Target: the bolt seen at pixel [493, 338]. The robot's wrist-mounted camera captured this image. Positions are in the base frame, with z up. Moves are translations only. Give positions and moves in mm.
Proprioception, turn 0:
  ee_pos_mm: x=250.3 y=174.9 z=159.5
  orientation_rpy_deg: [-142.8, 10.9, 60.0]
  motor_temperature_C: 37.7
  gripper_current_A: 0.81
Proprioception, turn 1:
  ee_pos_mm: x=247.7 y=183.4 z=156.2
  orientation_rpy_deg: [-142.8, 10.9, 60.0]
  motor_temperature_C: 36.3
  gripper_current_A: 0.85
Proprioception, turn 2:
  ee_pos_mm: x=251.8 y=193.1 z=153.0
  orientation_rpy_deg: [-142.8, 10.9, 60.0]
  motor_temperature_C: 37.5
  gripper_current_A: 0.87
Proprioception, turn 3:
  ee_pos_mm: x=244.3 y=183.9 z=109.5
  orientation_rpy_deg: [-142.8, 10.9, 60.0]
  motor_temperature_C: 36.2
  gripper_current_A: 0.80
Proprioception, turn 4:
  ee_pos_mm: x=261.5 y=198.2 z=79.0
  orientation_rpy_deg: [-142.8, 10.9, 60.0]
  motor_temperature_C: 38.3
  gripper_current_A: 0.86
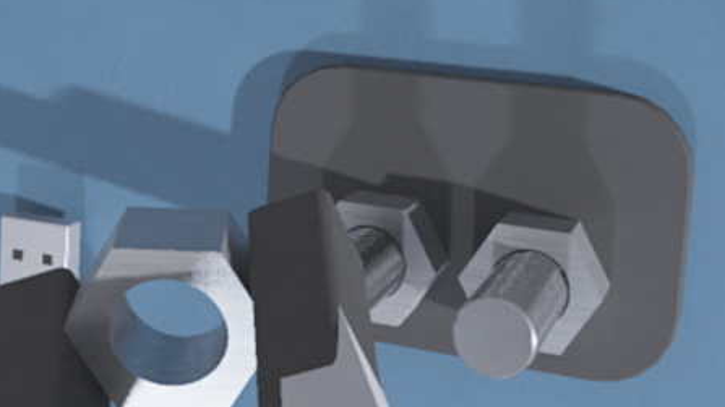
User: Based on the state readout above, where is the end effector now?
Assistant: x=261.5 y=198.2 z=79.0

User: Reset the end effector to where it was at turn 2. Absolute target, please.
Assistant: x=251.8 y=193.1 z=153.0

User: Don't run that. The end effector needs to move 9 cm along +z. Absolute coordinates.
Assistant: x=261.5 y=198.2 z=169.0
